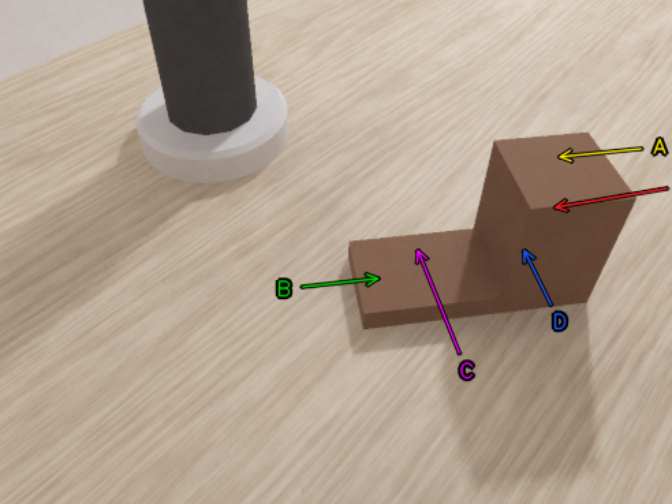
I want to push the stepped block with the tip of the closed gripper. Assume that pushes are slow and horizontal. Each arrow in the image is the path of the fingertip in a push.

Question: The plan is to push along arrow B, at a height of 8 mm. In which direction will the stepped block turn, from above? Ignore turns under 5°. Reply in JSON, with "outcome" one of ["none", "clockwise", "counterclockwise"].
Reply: {"outcome": "none"}
